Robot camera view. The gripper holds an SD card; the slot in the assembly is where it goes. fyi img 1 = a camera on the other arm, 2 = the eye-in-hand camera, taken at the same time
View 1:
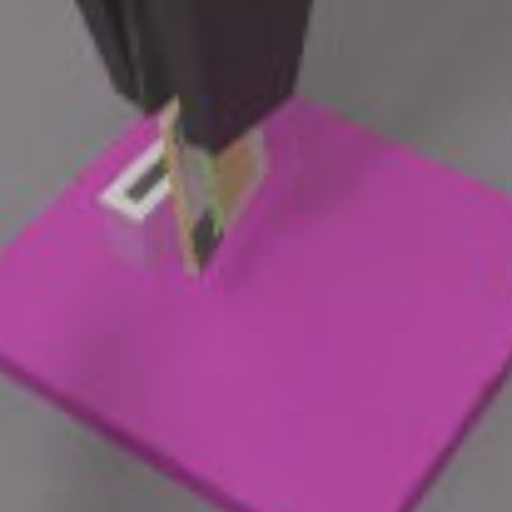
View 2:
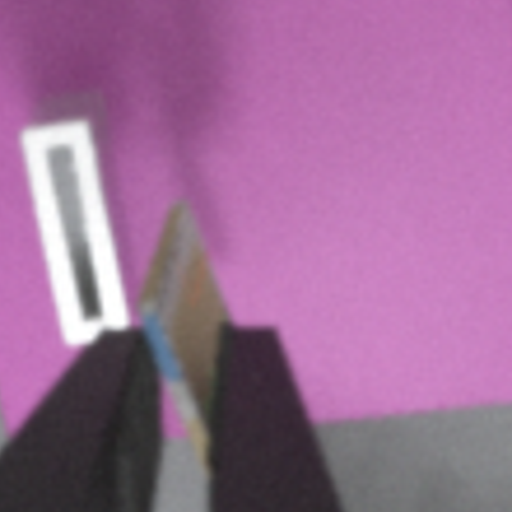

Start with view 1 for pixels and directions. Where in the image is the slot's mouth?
(179, 148)

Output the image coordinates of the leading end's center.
(228, 220)

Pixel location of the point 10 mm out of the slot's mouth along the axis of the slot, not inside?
(172, 105)

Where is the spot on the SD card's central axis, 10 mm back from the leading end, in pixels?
(221, 175)

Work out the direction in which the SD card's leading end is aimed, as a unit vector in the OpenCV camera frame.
[0.06, 0.68, 0.73]

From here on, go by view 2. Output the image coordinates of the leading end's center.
(209, 281)

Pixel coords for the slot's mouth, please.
(76, 237)

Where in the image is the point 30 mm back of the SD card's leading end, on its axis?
(184, 391)

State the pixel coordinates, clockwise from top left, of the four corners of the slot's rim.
(47, 150), (69, 147), (104, 319), (83, 322)

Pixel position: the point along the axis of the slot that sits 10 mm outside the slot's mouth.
(65, 269)

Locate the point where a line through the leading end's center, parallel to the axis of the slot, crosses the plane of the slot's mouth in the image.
(210, 279)

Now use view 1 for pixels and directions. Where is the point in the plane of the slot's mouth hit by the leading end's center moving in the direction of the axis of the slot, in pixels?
(228, 223)

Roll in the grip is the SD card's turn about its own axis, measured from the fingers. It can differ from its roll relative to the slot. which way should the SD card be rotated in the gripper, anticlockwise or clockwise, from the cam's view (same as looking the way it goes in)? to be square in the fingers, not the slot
clockwise

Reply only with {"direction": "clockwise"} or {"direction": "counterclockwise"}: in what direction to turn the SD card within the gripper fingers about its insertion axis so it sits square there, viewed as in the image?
{"direction": "clockwise"}

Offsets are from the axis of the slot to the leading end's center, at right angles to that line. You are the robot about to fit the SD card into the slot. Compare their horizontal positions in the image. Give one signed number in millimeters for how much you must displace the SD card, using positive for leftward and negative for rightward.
+6.0 mm

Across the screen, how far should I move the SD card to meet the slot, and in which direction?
6.0 mm to the left

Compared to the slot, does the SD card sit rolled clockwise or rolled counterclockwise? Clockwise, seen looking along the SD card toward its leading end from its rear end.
Counterclockwise

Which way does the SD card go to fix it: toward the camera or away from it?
Away from the camera, 17.4 mm.

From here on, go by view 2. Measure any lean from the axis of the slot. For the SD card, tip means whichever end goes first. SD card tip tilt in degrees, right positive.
3
